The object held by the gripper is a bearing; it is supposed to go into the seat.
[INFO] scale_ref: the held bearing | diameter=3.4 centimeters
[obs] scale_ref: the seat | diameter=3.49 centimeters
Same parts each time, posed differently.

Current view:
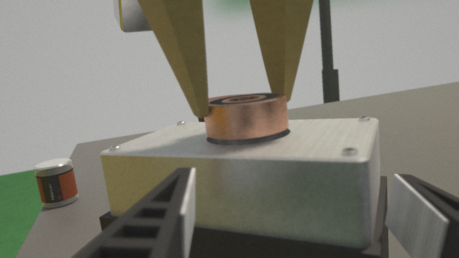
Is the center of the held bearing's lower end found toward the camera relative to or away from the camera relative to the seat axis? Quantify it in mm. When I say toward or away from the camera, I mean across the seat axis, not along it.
0.3 mm toward
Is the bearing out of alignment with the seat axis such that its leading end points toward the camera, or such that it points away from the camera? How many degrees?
0 degrees
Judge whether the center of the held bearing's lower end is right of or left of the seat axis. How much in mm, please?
0.1 mm left
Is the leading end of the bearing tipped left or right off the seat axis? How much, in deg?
0 degrees
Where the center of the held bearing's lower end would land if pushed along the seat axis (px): [247, 134]

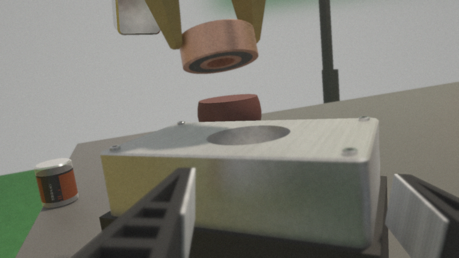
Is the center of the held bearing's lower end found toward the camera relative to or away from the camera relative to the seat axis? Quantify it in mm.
15.8 mm away
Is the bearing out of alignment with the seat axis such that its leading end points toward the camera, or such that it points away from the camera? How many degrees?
16 degrees toward
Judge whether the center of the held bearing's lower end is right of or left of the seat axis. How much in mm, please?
8.3 mm left
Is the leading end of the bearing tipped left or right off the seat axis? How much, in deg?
4 degrees right
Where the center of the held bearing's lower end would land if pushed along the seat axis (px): [228, 129]

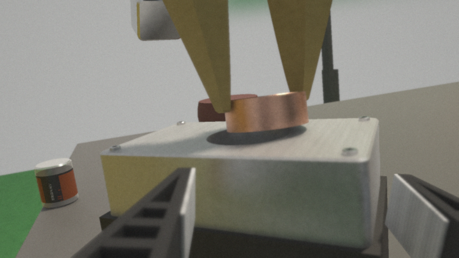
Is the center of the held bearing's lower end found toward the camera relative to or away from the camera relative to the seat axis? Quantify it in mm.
1.8 mm away
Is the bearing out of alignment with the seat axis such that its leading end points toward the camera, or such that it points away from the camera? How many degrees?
7 degrees toward
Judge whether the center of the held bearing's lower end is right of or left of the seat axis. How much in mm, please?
8.4 mm right
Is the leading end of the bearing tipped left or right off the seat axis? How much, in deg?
1 degree right
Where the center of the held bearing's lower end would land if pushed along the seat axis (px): [267, 131]

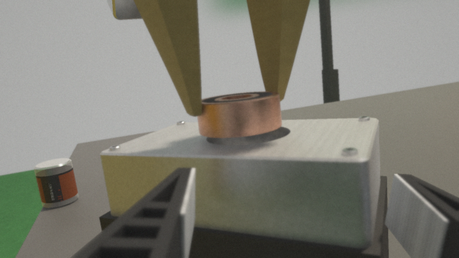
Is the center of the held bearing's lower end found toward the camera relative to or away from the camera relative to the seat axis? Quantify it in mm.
0.7 mm toward
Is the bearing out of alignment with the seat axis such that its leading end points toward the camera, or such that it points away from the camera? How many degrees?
0 degrees
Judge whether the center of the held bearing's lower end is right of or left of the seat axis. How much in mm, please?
2.8 mm left
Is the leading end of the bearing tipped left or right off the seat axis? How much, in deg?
0 degrees
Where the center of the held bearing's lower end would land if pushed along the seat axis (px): [241, 135]

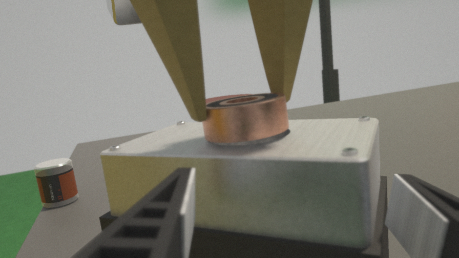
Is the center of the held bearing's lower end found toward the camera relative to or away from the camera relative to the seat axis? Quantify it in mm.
4.1 mm toward
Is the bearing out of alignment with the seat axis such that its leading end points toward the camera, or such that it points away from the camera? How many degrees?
0 degrees
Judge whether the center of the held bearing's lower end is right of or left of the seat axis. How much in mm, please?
0.4 mm left
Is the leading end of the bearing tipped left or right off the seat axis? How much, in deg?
2 degrees right
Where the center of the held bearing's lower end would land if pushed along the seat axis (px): [247, 136]

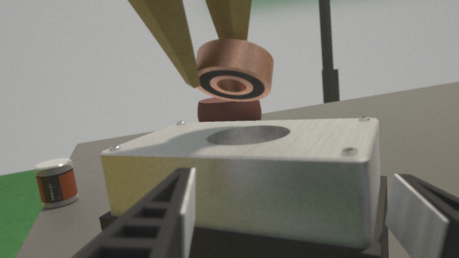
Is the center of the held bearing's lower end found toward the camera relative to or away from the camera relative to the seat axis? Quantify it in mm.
8.7 mm away
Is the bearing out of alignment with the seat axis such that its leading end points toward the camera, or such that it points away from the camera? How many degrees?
30 degrees toward
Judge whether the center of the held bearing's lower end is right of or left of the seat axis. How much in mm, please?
4.8 mm left
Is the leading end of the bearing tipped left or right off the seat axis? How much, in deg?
13 degrees left
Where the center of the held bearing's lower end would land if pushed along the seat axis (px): [236, 131]

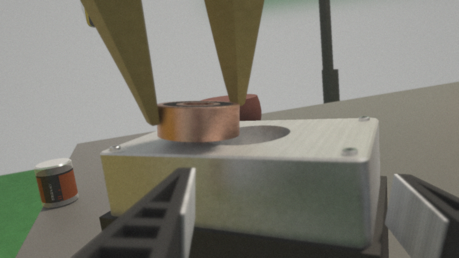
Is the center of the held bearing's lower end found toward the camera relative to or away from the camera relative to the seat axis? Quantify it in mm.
1.4 mm away
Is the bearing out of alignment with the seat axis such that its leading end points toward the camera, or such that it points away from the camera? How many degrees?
2 degrees toward
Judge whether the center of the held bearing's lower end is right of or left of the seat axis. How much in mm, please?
20.3 mm left
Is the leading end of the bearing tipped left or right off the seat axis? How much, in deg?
6 degrees left
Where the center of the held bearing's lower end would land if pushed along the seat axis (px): [199, 139]

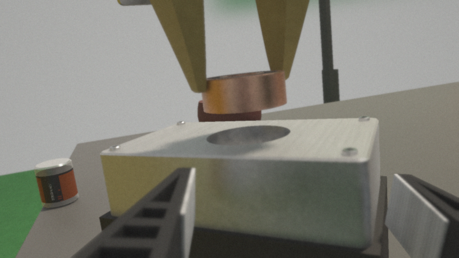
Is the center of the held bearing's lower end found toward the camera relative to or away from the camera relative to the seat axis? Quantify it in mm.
0.0 mm
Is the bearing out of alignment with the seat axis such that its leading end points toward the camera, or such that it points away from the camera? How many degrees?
0 degrees
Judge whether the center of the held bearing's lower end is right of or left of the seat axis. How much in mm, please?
0.0 mm
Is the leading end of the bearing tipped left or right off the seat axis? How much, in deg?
0 degrees
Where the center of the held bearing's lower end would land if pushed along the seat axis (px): [247, 134]
